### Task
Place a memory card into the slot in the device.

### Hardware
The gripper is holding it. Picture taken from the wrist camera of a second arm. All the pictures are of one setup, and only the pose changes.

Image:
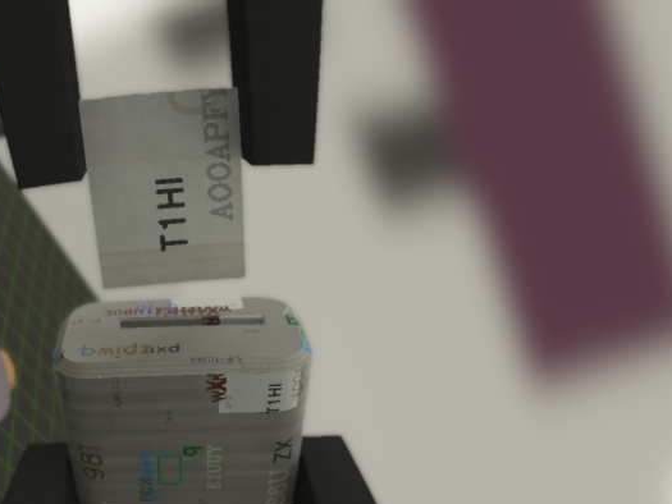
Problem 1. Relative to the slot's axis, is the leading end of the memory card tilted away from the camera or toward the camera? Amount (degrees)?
toward, 6 degrees
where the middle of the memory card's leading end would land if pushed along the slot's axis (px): (175, 317)
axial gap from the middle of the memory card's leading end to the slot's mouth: 6.9 mm

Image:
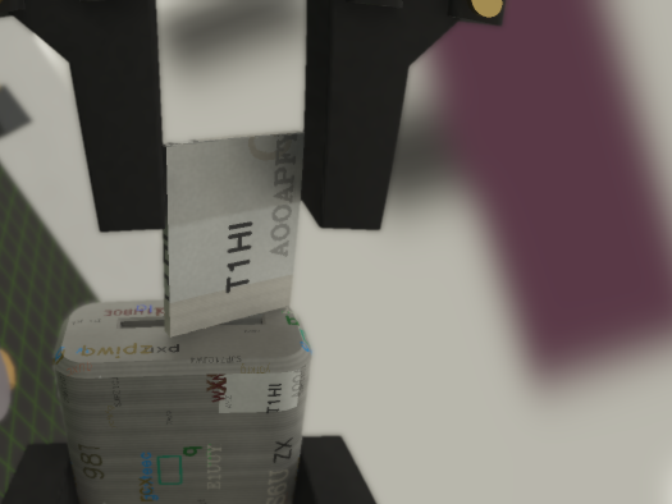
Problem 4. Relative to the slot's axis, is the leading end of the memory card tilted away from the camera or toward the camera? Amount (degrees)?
away, 2 degrees
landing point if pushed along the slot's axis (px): (230, 320)
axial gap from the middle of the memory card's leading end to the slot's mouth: 0.5 mm

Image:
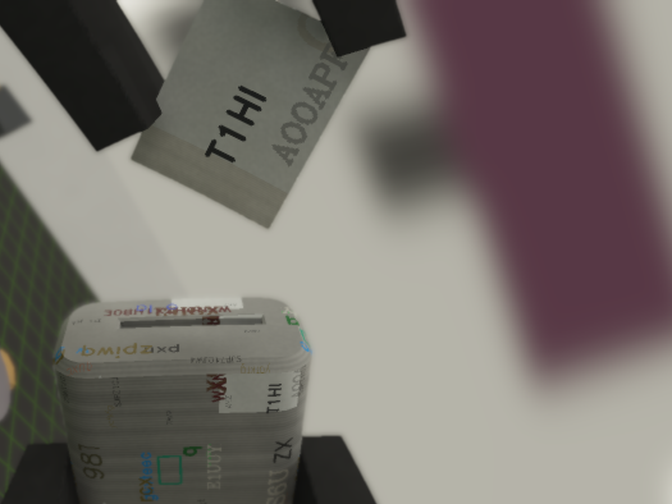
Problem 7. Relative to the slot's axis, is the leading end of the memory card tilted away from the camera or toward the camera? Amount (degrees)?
toward, 2 degrees
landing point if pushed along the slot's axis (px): (201, 322)
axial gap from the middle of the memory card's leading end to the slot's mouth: 23.3 mm

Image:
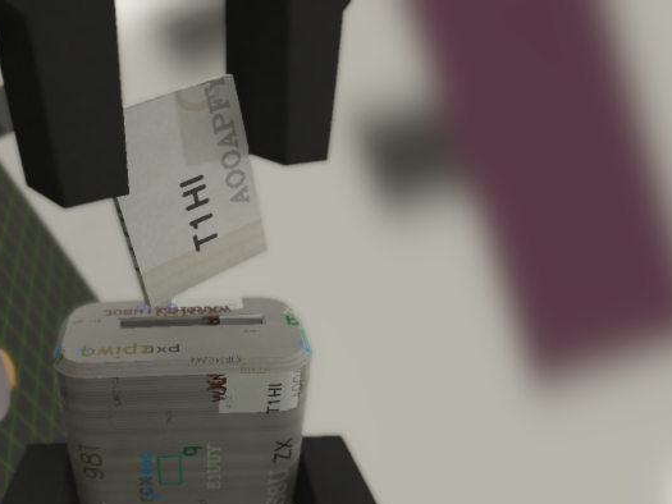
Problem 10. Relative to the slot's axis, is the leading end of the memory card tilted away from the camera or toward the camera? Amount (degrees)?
away, 3 degrees
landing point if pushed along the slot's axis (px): (209, 315)
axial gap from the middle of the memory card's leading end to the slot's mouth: 7.5 mm

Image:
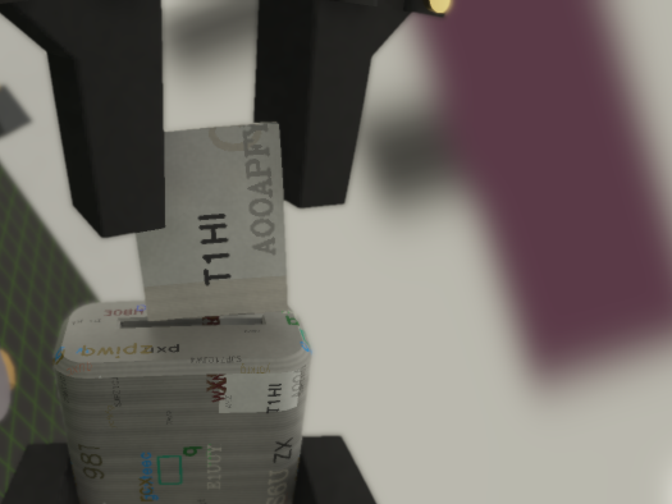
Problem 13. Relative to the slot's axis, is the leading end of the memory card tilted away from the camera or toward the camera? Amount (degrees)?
toward, 5 degrees
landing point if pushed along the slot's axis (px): (218, 319)
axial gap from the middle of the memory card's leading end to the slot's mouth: 1.2 mm

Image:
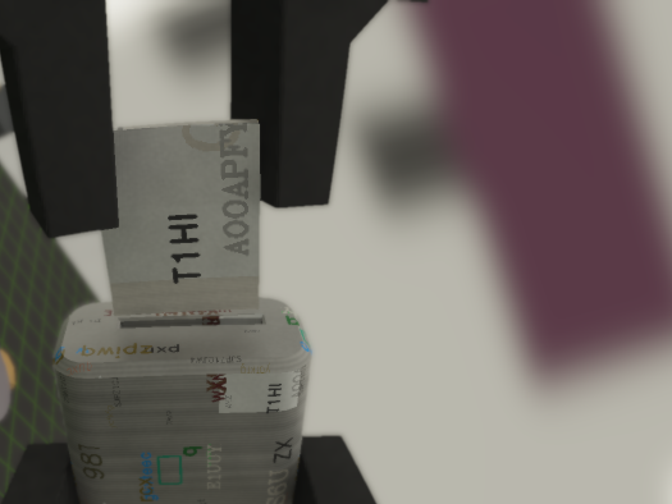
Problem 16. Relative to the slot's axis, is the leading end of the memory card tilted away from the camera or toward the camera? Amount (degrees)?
away, 6 degrees
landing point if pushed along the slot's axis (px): (186, 326)
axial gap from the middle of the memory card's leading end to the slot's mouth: 3.4 mm

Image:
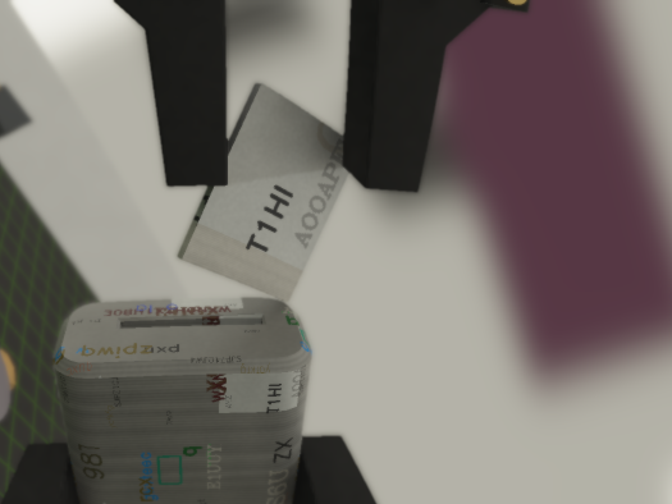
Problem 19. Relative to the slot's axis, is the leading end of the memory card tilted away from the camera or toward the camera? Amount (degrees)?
toward, 21 degrees
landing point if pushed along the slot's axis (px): (235, 312)
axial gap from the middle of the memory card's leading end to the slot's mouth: 6.2 mm

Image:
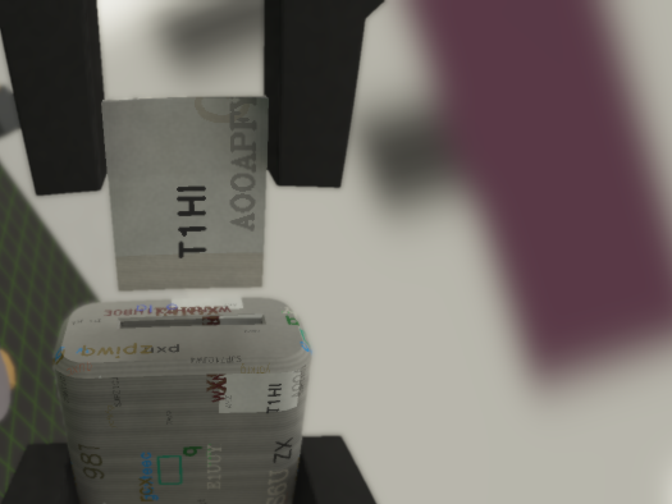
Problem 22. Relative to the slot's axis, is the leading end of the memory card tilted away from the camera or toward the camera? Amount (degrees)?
0 degrees
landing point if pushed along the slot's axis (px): (191, 320)
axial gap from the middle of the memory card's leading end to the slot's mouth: 6.5 mm
